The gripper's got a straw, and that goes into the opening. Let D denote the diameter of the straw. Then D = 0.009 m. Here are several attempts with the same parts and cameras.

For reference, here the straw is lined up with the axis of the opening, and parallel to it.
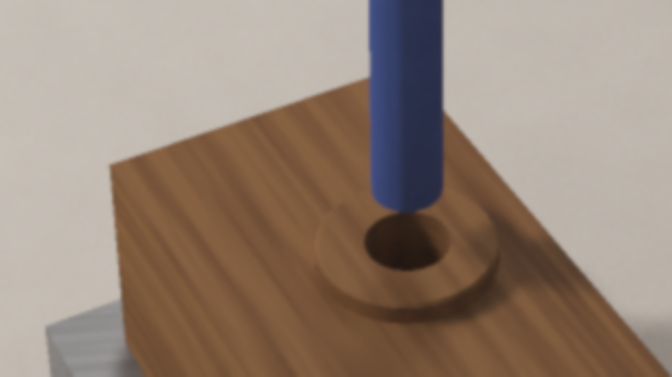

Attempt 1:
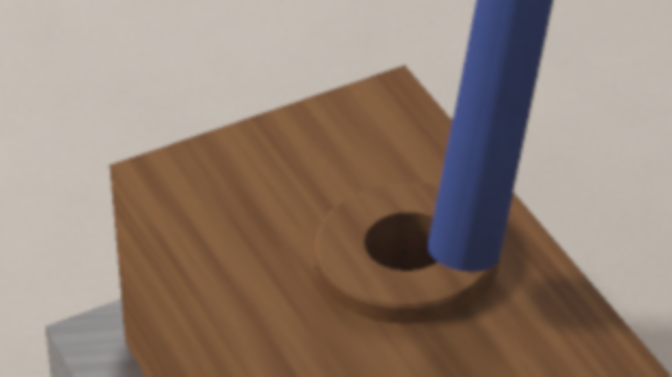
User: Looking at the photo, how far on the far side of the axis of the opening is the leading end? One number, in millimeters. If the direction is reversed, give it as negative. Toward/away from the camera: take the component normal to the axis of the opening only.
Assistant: -7.5
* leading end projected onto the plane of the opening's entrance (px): [463, 282]

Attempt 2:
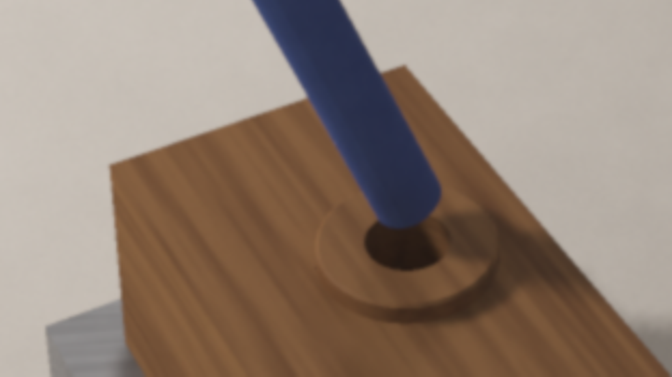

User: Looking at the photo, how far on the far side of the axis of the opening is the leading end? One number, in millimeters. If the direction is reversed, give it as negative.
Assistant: +1.6
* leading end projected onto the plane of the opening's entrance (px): [408, 232]

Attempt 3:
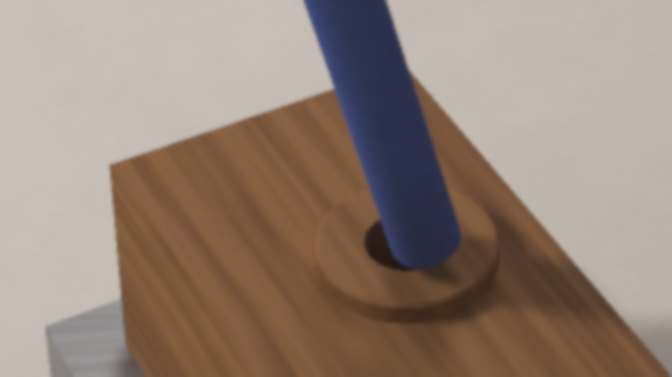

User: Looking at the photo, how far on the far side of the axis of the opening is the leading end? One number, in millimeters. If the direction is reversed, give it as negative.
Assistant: -3.2
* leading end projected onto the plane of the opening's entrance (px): [426, 258]

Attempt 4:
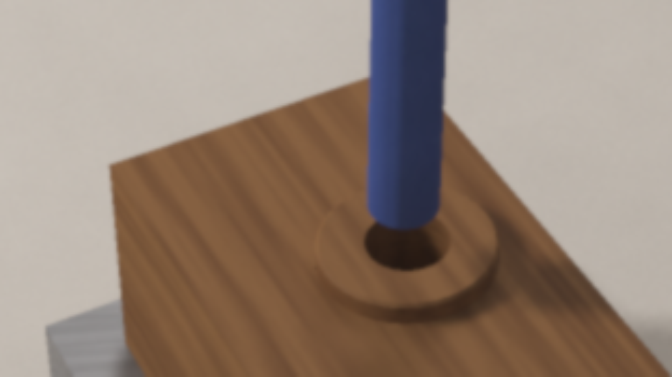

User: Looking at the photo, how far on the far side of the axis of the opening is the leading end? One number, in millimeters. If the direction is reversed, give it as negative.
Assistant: -3.9
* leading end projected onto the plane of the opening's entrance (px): [404, 262]

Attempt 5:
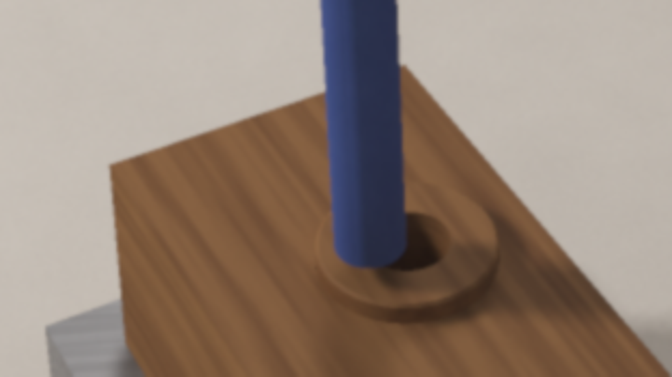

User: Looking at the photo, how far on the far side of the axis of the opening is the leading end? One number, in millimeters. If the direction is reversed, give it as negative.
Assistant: -4.2
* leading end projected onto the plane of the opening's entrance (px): [370, 264]
